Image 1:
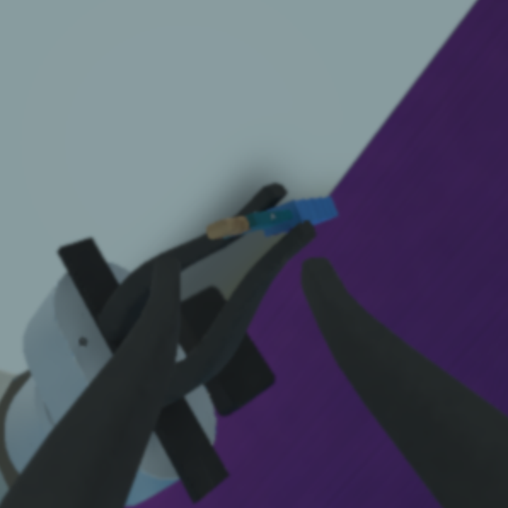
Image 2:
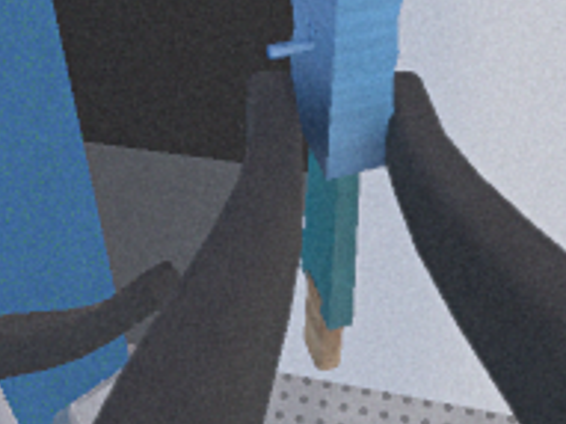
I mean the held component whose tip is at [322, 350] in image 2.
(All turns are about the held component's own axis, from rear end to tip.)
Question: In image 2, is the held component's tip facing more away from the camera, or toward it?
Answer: Away
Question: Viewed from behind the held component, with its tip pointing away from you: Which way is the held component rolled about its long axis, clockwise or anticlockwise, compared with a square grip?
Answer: Anticlockwise
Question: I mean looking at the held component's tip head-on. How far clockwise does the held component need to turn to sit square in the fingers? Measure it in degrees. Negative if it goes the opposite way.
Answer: -16
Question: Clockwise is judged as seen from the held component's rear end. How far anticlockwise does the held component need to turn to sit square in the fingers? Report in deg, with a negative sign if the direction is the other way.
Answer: -16
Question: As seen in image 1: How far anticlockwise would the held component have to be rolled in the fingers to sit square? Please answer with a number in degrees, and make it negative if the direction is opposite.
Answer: +16
